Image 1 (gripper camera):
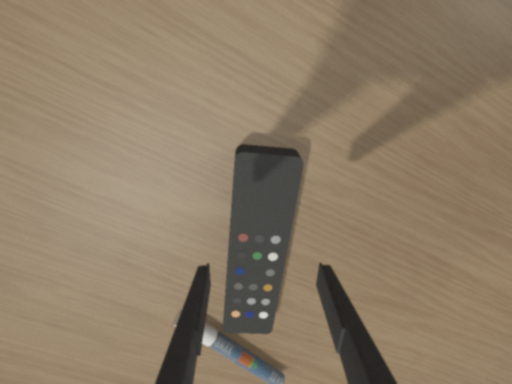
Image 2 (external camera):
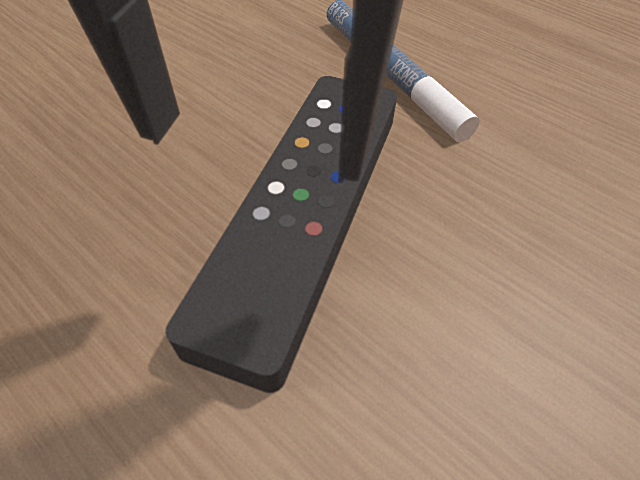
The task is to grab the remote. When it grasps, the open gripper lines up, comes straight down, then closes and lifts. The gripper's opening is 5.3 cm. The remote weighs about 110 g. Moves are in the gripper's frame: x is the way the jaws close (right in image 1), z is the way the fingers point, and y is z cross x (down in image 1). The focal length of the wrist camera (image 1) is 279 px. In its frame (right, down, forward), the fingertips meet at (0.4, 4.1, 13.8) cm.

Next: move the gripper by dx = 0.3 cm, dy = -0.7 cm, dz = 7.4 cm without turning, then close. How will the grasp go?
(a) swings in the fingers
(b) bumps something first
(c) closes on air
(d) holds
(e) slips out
d

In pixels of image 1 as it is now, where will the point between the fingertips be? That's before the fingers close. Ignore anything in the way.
(263, 194)

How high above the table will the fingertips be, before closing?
0.7 cm

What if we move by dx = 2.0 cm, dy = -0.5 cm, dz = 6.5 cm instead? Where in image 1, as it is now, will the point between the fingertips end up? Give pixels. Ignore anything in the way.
(288, 202)

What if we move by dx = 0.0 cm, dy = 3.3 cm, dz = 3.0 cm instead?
(259, 279)
